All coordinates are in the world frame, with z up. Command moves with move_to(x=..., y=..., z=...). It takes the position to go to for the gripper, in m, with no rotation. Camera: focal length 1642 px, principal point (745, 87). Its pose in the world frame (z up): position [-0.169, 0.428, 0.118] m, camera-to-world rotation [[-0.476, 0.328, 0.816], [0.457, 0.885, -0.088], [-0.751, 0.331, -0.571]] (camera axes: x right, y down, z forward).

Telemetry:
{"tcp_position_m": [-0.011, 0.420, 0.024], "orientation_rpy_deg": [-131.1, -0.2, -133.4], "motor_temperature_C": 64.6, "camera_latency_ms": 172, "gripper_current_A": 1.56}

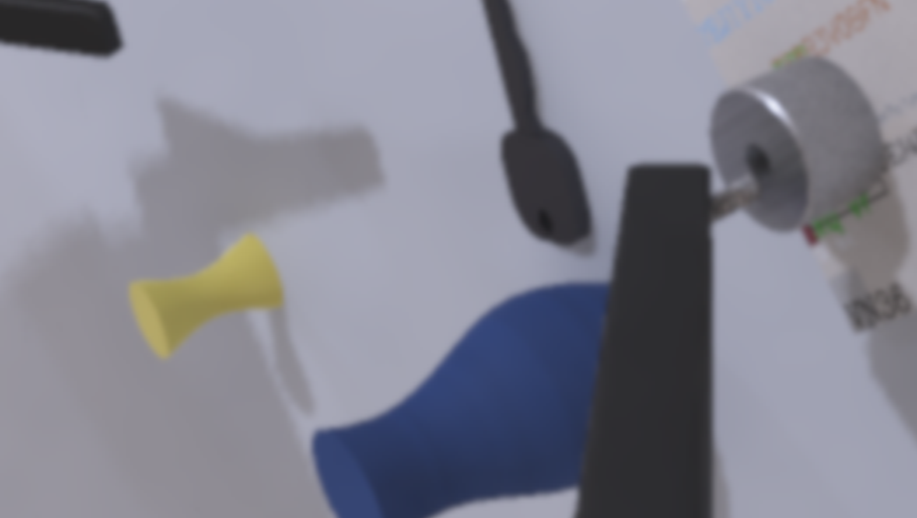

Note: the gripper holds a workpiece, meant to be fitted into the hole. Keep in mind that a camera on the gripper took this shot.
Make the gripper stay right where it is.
move_to(x=-0.011, y=0.420, z=0.024)
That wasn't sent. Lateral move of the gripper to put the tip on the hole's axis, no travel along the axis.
move_to(x=-0.014, y=0.418, z=0.024)
